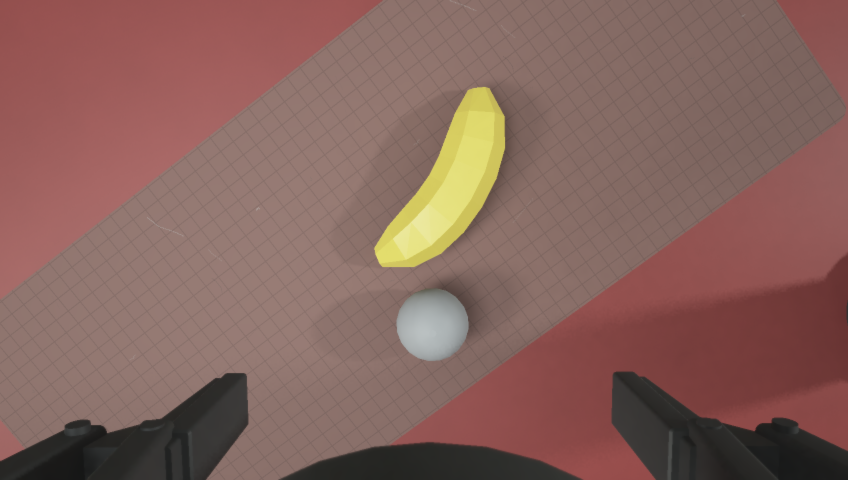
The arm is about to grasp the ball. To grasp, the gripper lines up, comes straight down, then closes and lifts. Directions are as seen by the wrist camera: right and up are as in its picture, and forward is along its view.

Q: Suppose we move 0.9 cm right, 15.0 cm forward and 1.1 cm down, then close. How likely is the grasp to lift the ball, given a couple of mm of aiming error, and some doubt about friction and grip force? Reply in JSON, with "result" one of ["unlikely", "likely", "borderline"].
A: {"result": "likely"}

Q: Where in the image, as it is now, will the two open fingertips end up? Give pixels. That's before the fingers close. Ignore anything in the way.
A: (353, 339) and (533, 338)

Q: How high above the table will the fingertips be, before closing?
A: 2.2 cm
